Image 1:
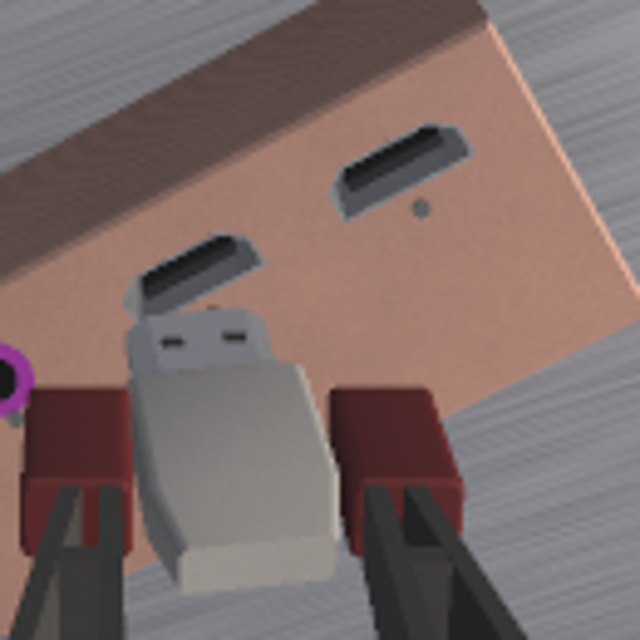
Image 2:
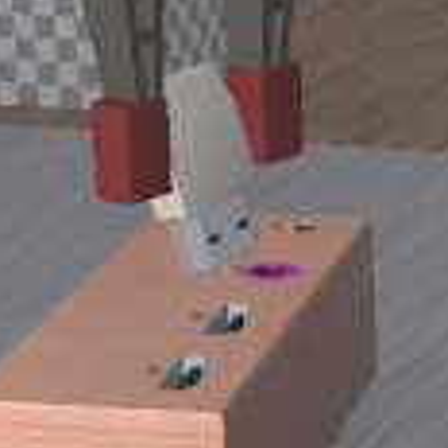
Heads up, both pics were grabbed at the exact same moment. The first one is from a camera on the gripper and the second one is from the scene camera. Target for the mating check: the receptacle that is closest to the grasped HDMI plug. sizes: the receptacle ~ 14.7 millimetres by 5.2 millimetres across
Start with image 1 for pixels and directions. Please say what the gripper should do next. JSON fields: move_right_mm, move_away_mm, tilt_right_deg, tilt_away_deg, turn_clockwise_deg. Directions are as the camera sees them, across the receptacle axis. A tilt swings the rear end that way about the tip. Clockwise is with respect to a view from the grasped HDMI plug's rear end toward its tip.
{"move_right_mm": 0.1, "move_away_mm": -0.3, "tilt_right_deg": -6, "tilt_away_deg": -13, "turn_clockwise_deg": -31}
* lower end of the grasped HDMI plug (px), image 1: (194, 326)
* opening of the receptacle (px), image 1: (189, 275)
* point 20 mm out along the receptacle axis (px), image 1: (201, 382)
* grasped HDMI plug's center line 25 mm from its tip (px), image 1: (248, 529)
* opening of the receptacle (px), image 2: (231, 319)
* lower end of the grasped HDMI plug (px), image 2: (226, 258)
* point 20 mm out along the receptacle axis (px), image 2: (224, 192)
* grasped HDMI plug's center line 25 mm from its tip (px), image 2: (178, 102)
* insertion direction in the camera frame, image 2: [0.06, 0.97, 0.21]
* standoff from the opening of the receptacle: 9.6 mm
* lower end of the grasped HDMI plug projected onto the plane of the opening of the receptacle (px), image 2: (229, 318)
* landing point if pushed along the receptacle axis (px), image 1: (189, 278)
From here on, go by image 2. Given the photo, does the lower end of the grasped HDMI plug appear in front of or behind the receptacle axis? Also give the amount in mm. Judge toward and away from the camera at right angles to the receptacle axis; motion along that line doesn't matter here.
behind, 0.2 mm
